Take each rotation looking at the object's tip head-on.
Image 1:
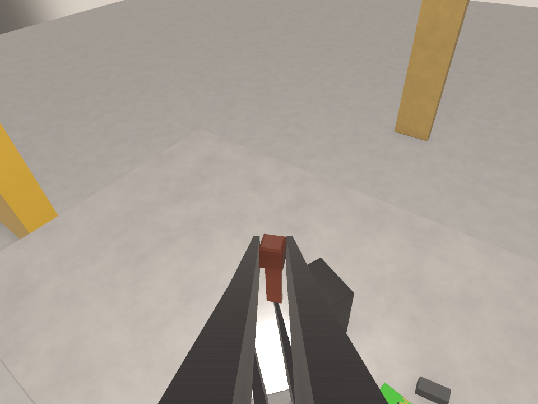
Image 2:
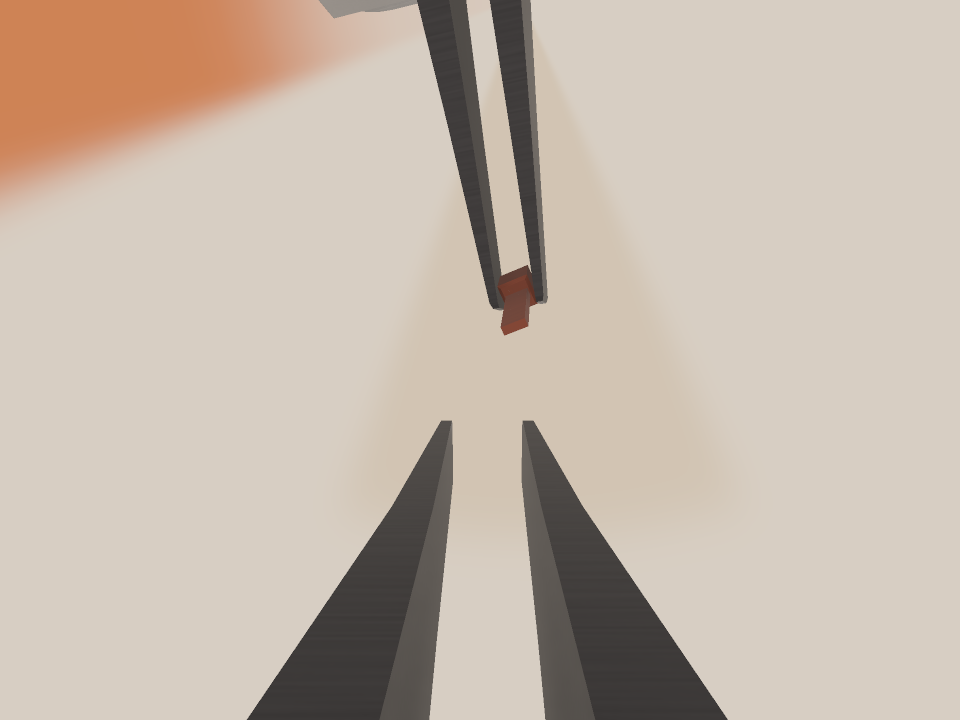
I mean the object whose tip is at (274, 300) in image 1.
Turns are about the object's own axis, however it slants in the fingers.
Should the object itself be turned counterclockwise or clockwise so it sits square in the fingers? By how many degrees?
clockwise, 13 degrees
